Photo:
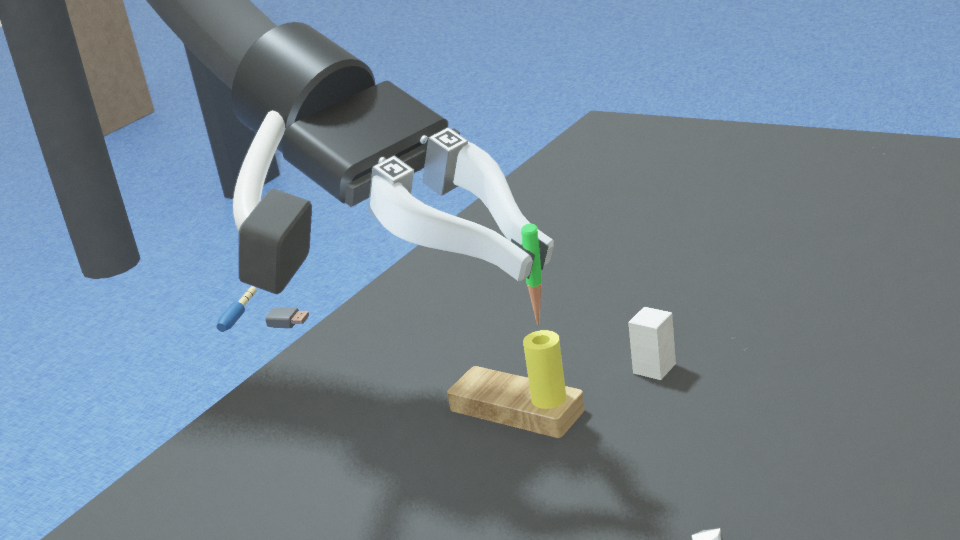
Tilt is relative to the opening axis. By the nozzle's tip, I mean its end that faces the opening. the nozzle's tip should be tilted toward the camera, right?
yes
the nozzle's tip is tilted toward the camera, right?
no
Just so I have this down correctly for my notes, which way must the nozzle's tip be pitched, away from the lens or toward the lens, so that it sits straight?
Toward
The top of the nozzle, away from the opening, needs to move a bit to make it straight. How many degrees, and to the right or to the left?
2° to the left
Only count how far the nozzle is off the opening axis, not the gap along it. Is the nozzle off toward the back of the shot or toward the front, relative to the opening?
Toward the front
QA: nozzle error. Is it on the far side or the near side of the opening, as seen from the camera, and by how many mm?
Near side, 20.0 mm
